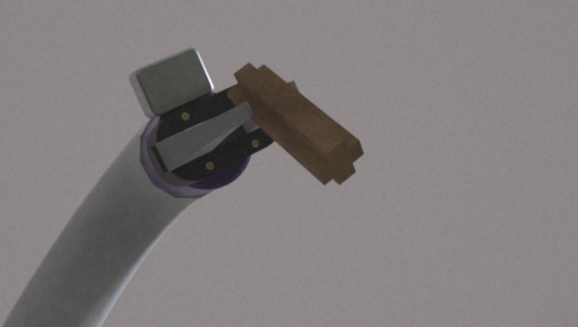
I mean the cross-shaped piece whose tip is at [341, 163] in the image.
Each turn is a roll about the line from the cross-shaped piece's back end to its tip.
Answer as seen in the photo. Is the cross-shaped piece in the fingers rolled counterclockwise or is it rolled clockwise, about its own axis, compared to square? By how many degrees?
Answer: counterclockwise, 15°
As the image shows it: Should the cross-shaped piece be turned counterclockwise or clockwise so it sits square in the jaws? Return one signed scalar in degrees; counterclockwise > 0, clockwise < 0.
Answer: -15
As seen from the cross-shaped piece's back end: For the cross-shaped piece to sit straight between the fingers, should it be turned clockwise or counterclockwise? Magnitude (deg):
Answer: counterclockwise, 15°
